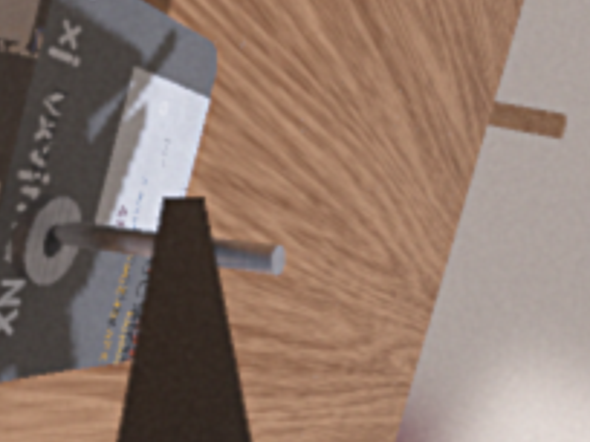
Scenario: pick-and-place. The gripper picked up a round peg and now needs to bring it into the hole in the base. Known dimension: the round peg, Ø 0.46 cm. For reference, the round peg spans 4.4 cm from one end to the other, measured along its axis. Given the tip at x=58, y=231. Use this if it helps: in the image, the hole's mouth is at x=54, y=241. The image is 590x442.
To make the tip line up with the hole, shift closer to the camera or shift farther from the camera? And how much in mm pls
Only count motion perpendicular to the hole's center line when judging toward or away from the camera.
1.8 mm farther

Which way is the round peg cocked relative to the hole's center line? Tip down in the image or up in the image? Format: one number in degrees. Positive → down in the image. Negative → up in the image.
8

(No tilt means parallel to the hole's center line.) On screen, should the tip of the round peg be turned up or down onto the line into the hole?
up

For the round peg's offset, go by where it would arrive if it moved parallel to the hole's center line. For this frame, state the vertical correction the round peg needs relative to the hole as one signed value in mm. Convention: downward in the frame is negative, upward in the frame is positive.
-1.8 mm

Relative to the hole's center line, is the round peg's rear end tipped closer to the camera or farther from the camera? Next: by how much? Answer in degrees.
8 degrees closer

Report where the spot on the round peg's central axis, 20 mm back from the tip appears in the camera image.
x=147, y=243

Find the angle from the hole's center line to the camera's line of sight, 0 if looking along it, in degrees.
56

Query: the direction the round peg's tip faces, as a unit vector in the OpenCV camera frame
[-0.82, -0.07, 0.56]

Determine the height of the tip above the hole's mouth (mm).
1.3

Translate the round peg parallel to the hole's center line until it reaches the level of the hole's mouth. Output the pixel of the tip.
x=52, y=230

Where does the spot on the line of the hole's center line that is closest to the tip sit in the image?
x=60, y=243
